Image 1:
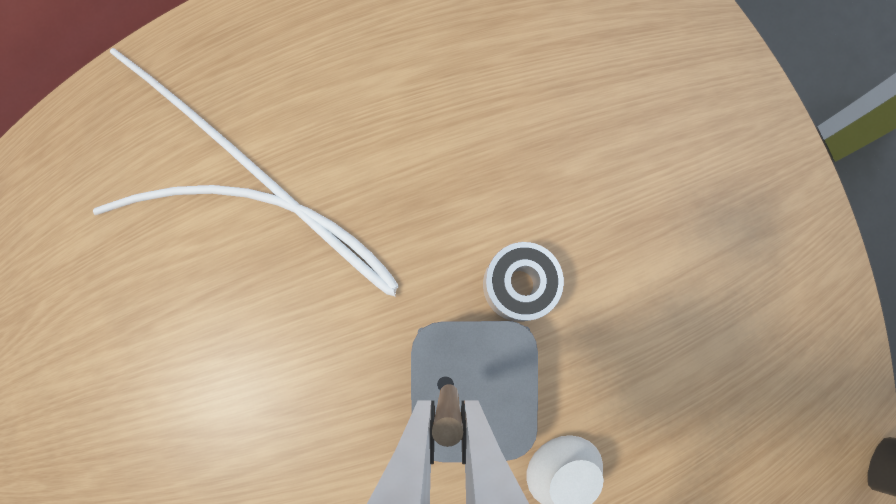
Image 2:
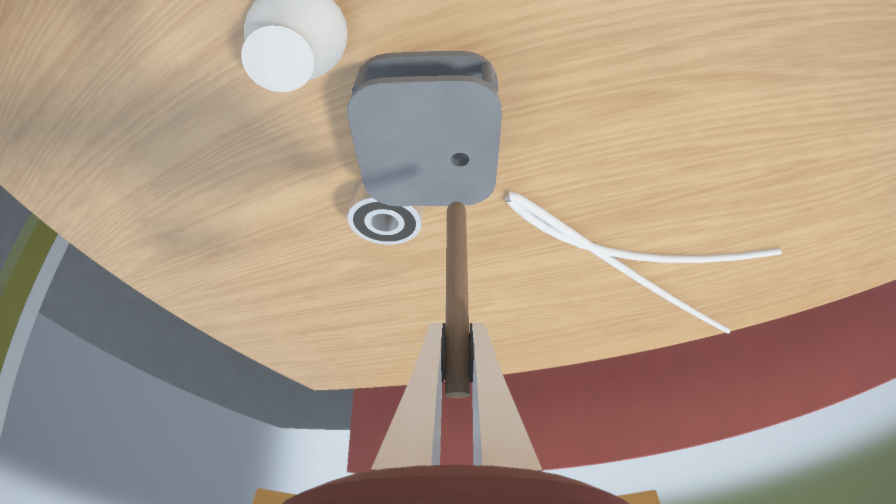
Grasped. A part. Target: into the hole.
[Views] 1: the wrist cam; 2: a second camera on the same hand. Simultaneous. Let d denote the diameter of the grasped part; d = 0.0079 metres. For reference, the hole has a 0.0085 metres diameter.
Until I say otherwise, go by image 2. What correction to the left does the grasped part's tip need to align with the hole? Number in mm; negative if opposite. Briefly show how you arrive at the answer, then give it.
Tip at (456,203), hole at (460,159)
Gap along the axis ≈ 26.9 mm
Pushed straight in, it lands at (456,159)
Its miss has a component of 3.7 px to the left
Scale that way ≈ 2.21 px/mm
Offset = 3.7 / 2.21 = 1.7 mm
So: -1.7
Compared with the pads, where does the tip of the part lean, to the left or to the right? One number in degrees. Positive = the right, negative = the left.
0
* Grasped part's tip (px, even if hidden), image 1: (449,392)
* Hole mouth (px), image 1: (445,384)
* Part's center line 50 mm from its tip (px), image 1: (448,412)
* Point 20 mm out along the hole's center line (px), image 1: (445,390)
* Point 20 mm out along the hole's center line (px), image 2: (460,191)
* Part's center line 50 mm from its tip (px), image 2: (457,315)
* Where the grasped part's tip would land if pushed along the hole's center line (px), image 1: (448,384)
